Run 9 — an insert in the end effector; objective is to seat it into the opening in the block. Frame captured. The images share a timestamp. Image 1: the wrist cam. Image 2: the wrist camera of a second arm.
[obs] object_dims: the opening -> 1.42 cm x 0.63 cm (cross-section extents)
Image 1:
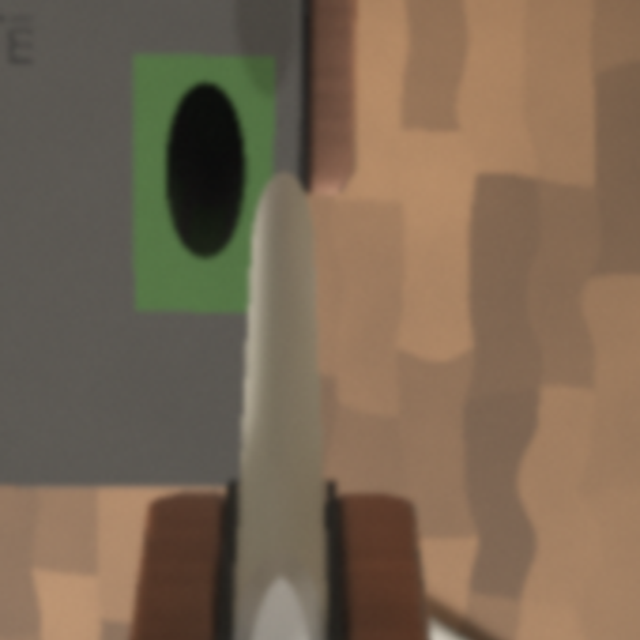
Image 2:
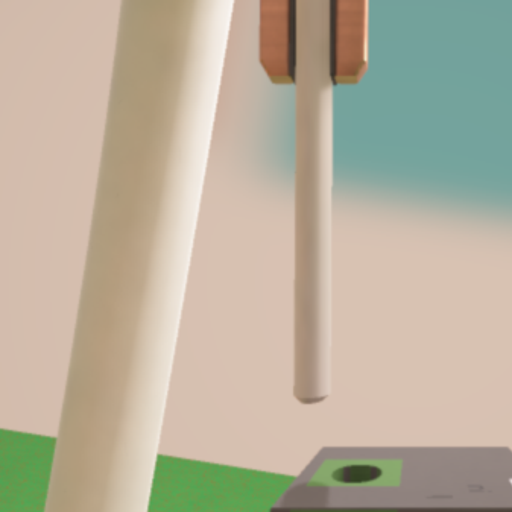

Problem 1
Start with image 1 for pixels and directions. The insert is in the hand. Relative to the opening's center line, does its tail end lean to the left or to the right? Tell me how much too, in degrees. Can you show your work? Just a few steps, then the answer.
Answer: Leading end at (283, 250)
50 mm back along its center line: (280, 609)
If it were straight, that would be at (279, 623)
The difference has a component of 0.1 px to the left
At about 20.59 px/mm, that's 0.1 / 20.59 = 0.0 mm
Its tail end leans asin(0.0 / 50) = 0° that way
=> 0°
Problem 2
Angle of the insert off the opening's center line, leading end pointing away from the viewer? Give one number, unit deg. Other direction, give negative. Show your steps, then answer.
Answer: If it were straight, the insert would be seen about 21° from end-on
It's seen about 20° from end-on
Its tail end leans 21 - 20 = 1° toward the viewer, so its leading end points away from the viewer
=> 1
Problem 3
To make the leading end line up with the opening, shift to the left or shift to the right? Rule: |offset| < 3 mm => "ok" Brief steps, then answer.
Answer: Leading end at (283, 250), opening at (205, 170)
Gap along the axis ≈ 8.8 mm
Pushed straight in, it lands at (283, 209)
Its miss has a component of 80.6 px to the right
Scale that way ≈ 13.03 px/mm
Offset = 80.6 / 13.03 = 6.2 mm
=> Left
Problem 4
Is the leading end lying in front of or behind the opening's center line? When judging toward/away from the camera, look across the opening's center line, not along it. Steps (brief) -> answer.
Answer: Image 1: leading end at (283, 250), opening at (205, 170)
Image 2: leading end at (312, 400), opening at (357, 473)
Let g be the gap along the axis, d the offset away from image 1's camera, and s the offset to the right in image 1
s ≈ 6.2 mm
In image 1 it looks 5.0 mm out along the axis: 0.32 g + 0.95 d - 0.06 s = 5.0
In image 2 it looks 9.2 mm out along the axis: 0.99 g + 0.16 d + 0.02 s = 9.2
Solving: g = 8.7 mm, d = 2.7 mm
=> Behind
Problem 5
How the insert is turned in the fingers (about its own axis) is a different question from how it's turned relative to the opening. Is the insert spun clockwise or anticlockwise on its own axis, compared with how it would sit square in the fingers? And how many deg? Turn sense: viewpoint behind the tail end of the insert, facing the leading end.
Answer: 0°
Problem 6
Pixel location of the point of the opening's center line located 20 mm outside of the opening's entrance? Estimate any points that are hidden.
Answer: (193, 267)
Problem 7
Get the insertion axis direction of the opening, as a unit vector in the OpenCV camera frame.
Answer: [-0.02, -0.15, 0.99]
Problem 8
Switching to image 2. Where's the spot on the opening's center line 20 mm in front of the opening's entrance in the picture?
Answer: (357, 312)
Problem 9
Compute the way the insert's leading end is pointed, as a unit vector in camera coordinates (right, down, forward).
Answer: [0.00, 1.00, -0.05]
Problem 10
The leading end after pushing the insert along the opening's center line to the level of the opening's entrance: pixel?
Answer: (311, 469)
